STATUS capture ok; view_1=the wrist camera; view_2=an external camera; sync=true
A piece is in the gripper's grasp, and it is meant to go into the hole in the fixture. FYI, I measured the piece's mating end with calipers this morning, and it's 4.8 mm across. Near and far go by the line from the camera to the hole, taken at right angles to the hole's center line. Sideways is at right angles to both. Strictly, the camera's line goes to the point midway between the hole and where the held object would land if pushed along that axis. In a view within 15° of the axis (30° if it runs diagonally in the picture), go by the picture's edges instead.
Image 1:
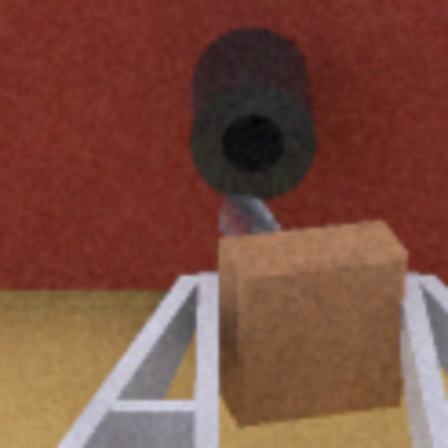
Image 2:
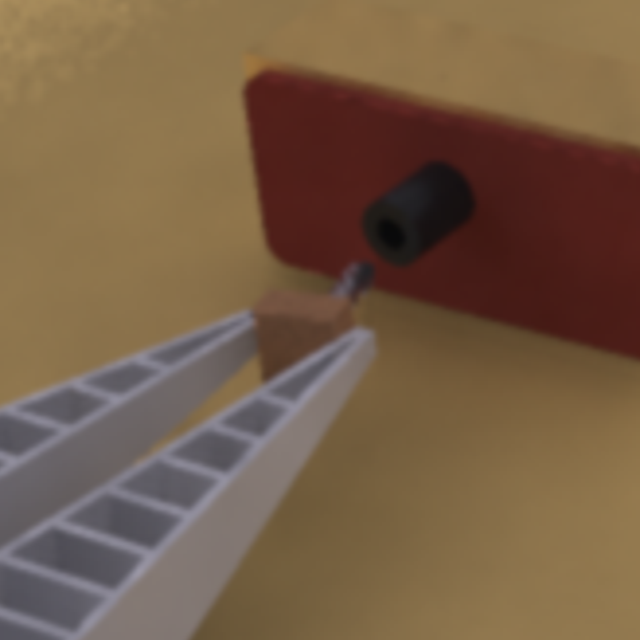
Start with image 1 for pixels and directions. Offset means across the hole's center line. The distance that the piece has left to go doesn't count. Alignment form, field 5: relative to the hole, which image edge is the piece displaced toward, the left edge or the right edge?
Left edge

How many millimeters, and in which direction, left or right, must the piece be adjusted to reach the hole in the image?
1.8 mm, right

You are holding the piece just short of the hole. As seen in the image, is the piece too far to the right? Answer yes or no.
No

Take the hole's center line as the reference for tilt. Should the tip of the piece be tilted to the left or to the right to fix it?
The tip should be tilted to the right.

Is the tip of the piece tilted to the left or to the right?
The tip is tilted to the left.

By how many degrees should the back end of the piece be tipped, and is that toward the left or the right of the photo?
14°, toward the left.

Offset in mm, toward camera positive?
-4.3 mm

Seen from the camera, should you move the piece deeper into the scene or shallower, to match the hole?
Shallower
